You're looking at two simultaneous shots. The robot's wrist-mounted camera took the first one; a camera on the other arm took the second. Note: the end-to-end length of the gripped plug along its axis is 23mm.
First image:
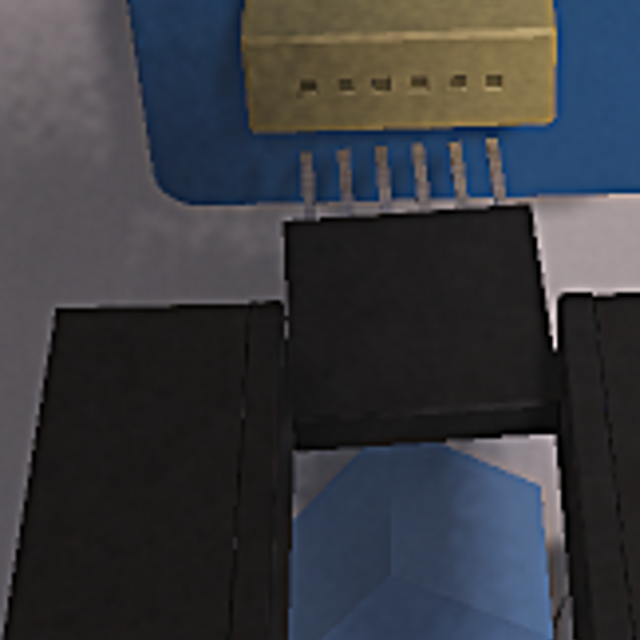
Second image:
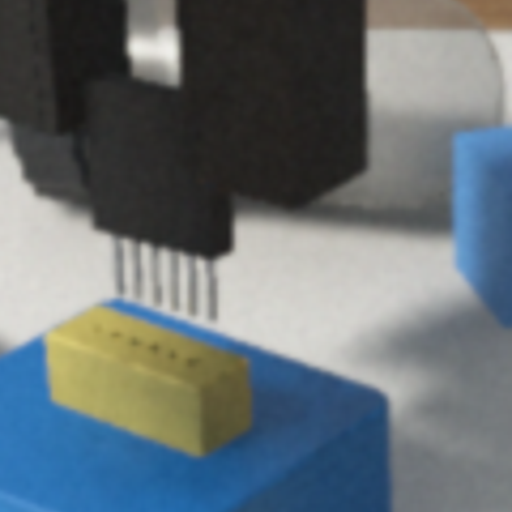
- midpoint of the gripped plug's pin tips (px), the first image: [399, 149]
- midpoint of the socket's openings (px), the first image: [400, 85]
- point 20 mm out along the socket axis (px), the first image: [404, 294]
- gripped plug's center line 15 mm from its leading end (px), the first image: [416, 321]
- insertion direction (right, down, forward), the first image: [0.00, -0.67, 0.74]
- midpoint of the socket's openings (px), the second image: [146, 344]
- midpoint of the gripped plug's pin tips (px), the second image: [166, 307]
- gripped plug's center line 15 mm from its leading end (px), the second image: [159, 167]
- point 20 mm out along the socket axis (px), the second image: [132, 165]
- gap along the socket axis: 3.0 mm
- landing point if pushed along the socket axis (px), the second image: [167, 333]
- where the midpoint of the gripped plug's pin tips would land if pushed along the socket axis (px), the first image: [398, 121]
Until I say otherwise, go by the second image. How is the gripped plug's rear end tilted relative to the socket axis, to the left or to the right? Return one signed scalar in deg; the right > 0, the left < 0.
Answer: 1.2
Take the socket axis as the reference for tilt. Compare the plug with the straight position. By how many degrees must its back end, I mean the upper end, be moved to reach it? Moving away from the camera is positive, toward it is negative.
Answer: -6.4°
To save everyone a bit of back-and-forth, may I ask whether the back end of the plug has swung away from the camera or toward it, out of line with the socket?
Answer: Away
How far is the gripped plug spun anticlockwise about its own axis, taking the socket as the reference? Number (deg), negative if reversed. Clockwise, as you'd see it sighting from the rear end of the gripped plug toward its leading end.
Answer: 0.0
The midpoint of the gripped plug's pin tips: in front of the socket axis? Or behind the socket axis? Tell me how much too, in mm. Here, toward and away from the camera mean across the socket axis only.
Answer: 2.2 mm behind
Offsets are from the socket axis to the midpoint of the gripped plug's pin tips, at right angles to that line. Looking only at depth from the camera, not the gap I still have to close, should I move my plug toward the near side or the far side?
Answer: Toward the near side.
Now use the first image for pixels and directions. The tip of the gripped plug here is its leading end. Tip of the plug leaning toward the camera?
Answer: Yes
